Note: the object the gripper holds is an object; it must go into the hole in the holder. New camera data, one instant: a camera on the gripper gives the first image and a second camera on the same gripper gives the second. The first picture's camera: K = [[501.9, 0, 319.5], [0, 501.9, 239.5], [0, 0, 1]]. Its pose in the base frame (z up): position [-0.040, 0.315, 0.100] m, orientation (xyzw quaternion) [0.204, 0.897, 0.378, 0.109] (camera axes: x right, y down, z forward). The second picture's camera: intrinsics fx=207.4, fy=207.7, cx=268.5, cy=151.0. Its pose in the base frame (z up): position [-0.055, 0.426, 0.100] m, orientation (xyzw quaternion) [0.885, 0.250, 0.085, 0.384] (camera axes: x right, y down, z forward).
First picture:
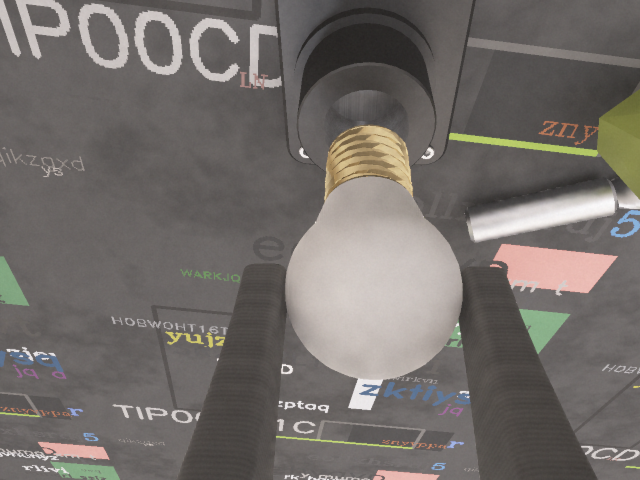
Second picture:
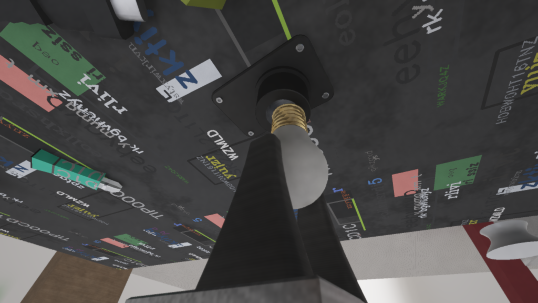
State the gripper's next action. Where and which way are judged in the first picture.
Shift the object 3.6 mm to the near side. Then guide it straight in.

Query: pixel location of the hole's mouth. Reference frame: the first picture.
(365, 129)

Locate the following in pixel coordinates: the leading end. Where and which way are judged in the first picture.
(366, 156)

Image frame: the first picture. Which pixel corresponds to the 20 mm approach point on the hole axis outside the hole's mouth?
(368, 191)

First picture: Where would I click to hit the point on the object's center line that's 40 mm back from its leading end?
(373, 315)

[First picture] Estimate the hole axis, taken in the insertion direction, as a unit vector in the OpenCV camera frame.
[0.04, -0.72, 0.69]

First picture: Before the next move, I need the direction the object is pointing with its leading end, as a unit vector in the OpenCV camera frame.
[0.04, -0.72, 0.69]

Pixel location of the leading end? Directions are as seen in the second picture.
(288, 116)

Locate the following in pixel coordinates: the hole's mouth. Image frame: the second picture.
(282, 114)

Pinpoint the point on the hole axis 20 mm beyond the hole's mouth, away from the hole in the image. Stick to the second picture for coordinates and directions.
(283, 140)

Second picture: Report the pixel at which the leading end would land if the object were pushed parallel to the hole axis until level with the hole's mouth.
(288, 111)

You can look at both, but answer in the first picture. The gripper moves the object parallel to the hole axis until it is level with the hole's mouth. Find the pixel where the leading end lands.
(366, 143)

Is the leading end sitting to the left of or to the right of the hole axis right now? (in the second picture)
right

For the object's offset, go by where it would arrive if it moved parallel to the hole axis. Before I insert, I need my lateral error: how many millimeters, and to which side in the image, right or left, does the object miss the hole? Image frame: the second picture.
3.0 mm, right
